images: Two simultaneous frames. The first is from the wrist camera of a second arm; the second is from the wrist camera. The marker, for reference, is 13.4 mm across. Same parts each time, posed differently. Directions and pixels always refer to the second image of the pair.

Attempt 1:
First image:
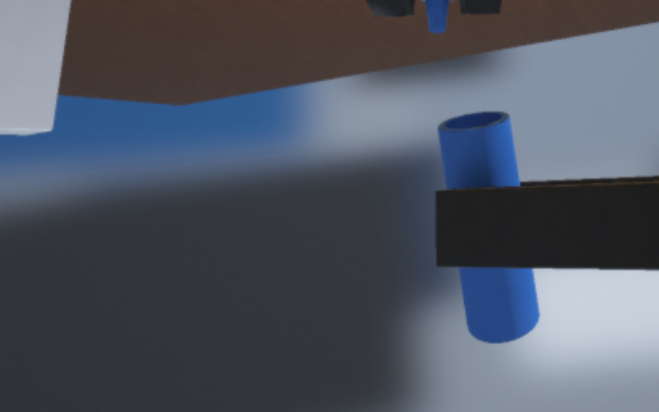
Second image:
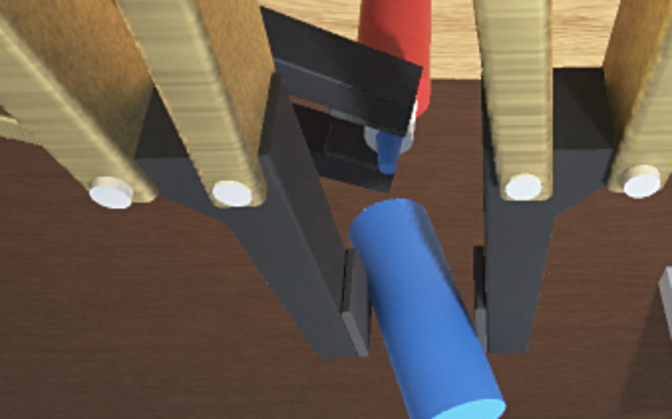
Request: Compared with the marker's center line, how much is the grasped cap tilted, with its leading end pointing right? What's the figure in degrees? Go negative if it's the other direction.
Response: -19
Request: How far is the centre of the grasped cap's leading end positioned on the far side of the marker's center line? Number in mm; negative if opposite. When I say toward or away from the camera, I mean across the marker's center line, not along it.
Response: -9
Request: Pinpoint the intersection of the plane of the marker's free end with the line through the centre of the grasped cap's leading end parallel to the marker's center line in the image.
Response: [392, 145]

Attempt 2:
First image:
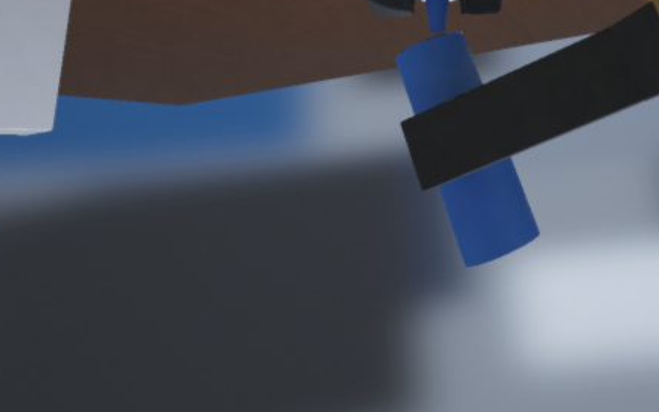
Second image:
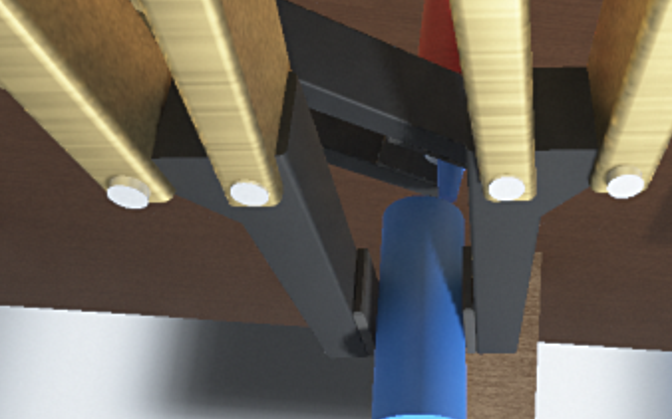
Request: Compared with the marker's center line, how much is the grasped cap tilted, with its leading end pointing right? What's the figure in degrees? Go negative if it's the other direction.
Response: -4
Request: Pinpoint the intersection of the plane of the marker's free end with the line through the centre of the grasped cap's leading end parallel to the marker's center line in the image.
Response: [426, 197]
